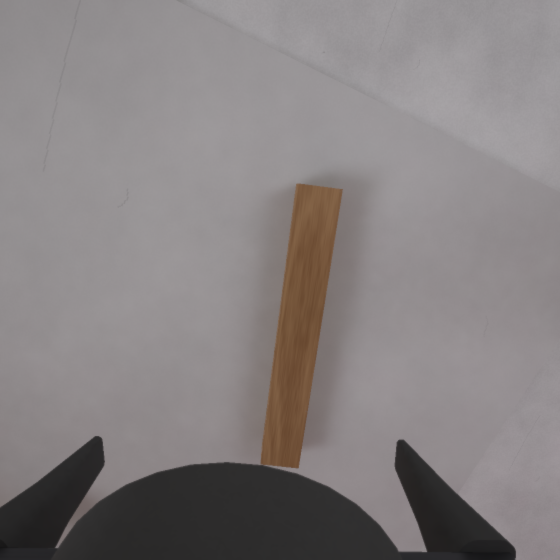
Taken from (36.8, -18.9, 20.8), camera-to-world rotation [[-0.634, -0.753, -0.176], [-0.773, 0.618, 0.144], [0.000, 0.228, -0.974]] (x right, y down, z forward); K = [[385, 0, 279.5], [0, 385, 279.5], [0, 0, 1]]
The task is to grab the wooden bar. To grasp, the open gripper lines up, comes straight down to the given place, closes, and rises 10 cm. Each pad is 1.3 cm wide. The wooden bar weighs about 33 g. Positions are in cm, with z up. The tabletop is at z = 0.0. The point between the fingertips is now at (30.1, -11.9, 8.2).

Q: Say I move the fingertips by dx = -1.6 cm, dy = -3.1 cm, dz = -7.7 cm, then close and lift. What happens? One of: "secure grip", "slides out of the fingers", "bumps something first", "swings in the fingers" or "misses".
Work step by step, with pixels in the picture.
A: Open fingertips: (224, 349) and (416, 352)
Their height above the table: 0.5 cm
Way in: clear.
The fingers overlap it by 1.1 cm from their tips.
Width at the pads: 2.2 cm
Once gripped, the pads press on it head-on.
Weight: about 33 g
Center of mass: (297, 333), 1.2 cm horizontally from the middle of where it's gripped
The pads can hold that.
Answer: secure grip
